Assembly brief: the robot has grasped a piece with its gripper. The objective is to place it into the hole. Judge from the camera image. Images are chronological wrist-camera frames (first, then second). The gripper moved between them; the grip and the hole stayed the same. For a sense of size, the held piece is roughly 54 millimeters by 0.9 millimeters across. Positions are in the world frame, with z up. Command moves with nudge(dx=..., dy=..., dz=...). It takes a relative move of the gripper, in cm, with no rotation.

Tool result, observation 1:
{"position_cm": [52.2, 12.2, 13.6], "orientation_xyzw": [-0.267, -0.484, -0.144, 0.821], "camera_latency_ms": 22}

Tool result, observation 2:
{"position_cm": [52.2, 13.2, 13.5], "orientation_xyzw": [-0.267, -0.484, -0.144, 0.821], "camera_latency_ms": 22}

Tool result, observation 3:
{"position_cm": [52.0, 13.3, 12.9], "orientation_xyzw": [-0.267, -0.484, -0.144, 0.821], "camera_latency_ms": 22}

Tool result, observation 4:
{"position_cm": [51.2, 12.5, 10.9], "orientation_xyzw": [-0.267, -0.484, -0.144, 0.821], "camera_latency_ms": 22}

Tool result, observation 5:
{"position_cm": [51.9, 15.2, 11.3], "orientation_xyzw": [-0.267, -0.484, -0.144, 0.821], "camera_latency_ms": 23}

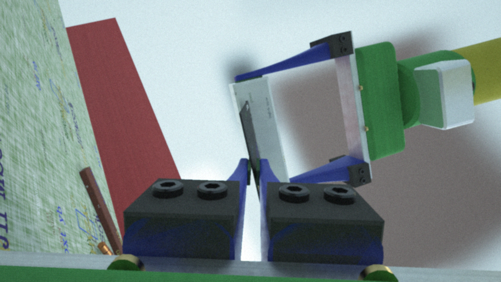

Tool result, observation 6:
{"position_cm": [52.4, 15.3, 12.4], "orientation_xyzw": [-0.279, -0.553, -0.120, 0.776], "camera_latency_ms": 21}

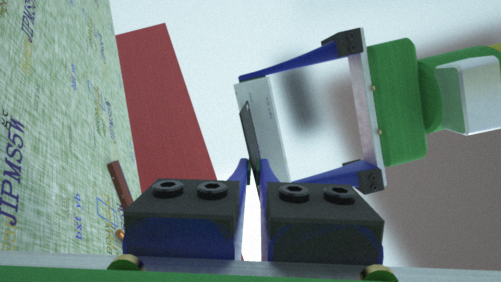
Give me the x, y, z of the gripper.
[52.4, 15.3, 12.4]

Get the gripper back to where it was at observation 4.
nudge(dx=-1.2, dy=-2.8, dz=-1.5)

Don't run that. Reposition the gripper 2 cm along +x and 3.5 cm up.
nudge(dx=2.0, dy=0.0, dz=3.5)
